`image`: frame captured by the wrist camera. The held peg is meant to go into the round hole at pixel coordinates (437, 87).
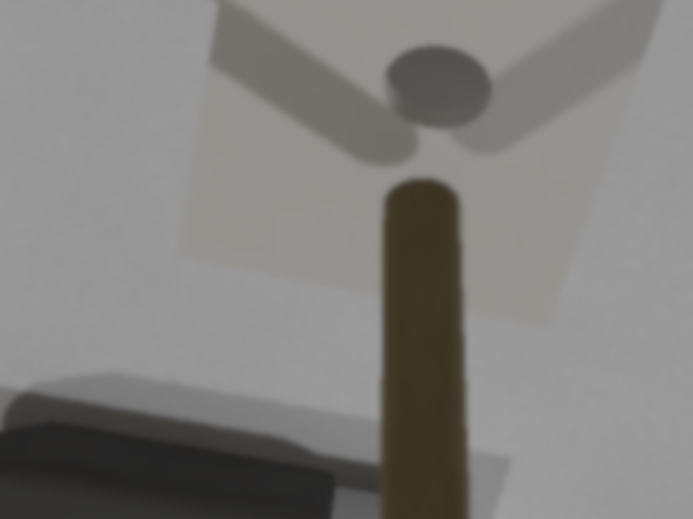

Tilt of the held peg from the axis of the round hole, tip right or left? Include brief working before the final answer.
Tip at (421, 206)
20 mm back along its center line: (424, 433)
If it were straight, that would be at (395, 434)
The difference has a component of 28.6 px right
At about 16.47 px/mm, that's 28.6 / 16.47 = 1.7 mm
Its back end leans asin(1.7 / 20) = 5° that way, so its tip points left
Answer: left

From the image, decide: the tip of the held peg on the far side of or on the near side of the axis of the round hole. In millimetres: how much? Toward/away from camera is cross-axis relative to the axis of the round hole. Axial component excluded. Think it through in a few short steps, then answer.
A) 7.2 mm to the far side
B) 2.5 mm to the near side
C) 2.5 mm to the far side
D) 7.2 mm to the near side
Tip at (421, 206), round hole at (437, 87)
Gap along the axis ≈ 4.0 mm
Pushed straight in, it lands at (426, 165)
Its miss has a component of 78.7 px to the far side
Scale that way ≈ 10.93 px/mm
Offset = 78.7 / 10.93 = 7.2 mm
Answer: A

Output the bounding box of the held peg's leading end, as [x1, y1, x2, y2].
[382, 177, 460, 234]

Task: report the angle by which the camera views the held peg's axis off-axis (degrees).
43°

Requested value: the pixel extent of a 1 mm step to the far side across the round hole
11.3

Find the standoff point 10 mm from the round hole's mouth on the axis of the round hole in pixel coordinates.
(425, 190)

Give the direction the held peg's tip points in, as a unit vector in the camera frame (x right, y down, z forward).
[-0.03, -0.66, 0.75]
